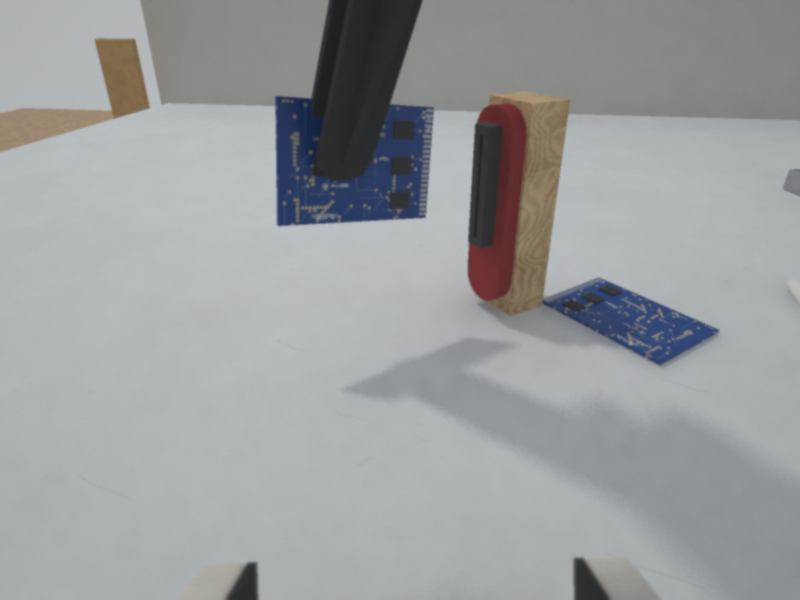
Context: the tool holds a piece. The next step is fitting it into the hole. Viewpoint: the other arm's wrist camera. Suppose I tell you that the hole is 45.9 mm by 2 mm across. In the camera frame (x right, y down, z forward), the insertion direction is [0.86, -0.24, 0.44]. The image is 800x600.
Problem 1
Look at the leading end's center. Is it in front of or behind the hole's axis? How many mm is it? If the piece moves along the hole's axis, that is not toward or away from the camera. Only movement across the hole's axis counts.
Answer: 3.4 mm behind

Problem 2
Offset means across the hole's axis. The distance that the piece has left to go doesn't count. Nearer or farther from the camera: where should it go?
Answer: nearer

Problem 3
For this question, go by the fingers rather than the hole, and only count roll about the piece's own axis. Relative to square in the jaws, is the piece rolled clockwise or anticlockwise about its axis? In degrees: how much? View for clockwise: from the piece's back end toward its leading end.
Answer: 27° anticlockwise

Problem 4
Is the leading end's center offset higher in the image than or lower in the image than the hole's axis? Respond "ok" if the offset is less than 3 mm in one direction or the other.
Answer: higher

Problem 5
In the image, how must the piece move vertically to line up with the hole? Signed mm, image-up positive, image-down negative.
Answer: -13.7 mm

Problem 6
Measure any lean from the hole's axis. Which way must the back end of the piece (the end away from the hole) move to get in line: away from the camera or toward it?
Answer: Away from the camera

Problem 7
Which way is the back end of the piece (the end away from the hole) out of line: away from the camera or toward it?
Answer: Toward it

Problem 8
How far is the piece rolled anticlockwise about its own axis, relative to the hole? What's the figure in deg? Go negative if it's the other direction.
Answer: 6

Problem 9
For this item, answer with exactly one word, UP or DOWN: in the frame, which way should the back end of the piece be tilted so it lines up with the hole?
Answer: DOWN

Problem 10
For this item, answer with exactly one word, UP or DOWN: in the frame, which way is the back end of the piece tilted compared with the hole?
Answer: UP
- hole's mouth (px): (478, 188)
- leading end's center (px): (429, 164)
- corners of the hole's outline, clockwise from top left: (480, 134), (483, 135), (476, 238), (473, 236)
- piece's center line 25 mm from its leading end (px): (377, 163)
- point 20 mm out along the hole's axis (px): (440, 195)
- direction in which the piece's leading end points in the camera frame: [0.85, -0.12, 0.52]
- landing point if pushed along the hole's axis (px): (469, 157)
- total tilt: 8°
